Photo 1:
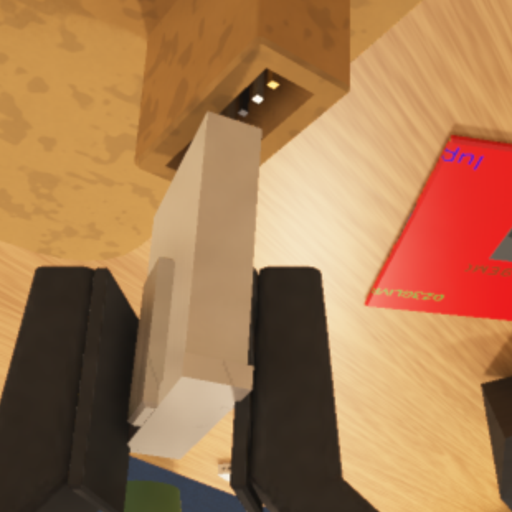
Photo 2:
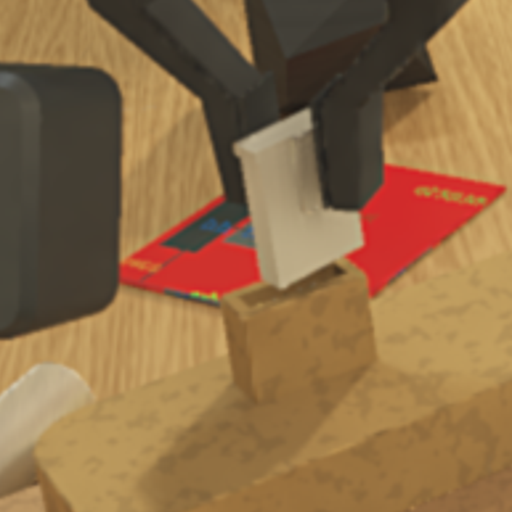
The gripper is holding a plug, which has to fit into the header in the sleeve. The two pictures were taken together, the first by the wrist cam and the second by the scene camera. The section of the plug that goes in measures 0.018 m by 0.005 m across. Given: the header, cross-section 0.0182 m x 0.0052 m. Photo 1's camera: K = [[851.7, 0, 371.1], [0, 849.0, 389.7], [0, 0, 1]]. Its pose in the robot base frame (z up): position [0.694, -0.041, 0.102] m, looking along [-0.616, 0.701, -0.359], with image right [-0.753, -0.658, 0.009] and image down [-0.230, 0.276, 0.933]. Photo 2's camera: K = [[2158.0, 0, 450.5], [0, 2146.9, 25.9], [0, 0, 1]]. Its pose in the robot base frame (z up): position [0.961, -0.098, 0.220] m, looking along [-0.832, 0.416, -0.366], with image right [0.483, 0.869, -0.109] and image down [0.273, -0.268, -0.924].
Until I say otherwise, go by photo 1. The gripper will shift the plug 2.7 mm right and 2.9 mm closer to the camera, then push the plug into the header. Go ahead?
No. Turn the plug 13° clockwise, as seen from its back end. Then make that move, and slide it straight in.
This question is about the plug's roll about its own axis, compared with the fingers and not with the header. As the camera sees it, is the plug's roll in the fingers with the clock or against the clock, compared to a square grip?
with the clock
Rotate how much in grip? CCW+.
+28°
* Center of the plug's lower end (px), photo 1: x=204, y=173
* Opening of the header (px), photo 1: x=235, y=132
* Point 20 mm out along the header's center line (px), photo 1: x=224, y=321
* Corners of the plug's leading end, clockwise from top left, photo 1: x=207, y=108, x=262, y=126, x=201, y=226, x=154, y=214
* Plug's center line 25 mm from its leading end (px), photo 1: x=181, y=413
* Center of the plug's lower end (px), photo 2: x=313, y=263
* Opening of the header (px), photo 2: x=292, y=284
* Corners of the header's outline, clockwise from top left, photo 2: x=236, y=296, x=333, y=261, x=347, y=272, x=249, y=308
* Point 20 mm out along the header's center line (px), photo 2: x=275, y=177
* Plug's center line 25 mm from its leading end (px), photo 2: x=292, y=130
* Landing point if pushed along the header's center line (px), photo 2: x=315, y=279
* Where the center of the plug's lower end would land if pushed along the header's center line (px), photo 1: x=206, y=147
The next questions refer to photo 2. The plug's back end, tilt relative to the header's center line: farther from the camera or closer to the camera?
Closer
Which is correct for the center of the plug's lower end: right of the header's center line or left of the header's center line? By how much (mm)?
Right, 3.9 mm
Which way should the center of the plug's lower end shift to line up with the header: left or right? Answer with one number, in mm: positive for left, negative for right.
3.9
